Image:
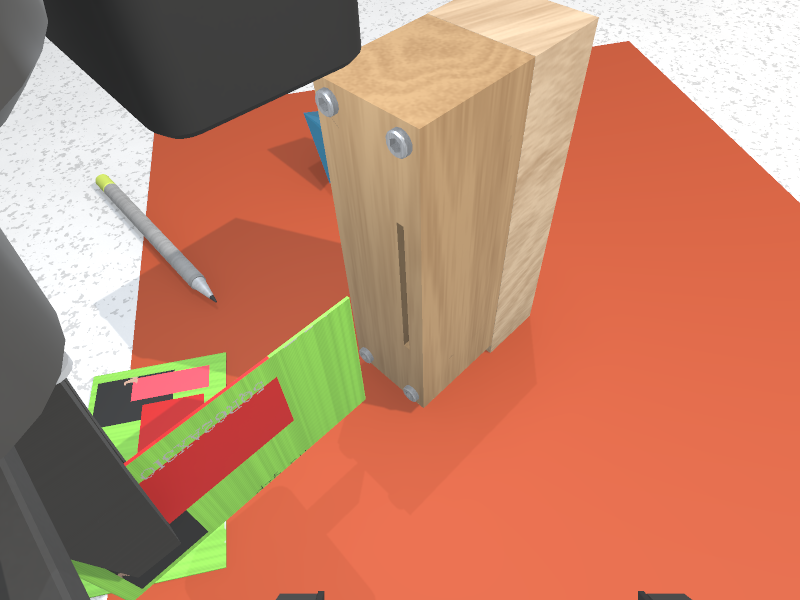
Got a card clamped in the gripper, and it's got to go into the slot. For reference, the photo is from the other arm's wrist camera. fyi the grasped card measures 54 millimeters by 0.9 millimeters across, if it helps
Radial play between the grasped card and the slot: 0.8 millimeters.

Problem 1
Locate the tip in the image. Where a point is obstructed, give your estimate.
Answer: [357, 353]
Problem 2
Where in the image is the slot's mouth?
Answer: [403, 293]
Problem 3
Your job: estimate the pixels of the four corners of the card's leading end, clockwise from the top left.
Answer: [348, 299], [350, 300], [365, 396], [363, 395]
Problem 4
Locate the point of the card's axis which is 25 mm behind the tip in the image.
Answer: [291, 408]
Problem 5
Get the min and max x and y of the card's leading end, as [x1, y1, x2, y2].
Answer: [348, 299, 365, 396]
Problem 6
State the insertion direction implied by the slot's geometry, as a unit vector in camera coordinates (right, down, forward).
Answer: [0.71, -0.56, 0.42]
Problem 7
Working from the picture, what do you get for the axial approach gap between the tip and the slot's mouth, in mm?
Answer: 19.3 mm
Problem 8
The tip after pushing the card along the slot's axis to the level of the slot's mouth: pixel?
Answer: [403, 316]
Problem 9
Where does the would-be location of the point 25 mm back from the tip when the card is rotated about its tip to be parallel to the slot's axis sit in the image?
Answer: [291, 408]
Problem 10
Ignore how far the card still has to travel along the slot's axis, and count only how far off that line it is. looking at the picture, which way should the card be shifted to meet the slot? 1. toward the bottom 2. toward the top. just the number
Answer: 2
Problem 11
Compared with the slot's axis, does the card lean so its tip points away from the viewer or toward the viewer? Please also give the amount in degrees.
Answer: 0°
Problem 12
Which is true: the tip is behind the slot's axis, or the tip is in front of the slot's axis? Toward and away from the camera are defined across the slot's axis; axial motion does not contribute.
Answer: behind
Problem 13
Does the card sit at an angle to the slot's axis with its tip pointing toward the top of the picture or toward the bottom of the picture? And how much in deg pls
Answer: 0°
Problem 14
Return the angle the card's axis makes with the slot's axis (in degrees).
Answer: 0°
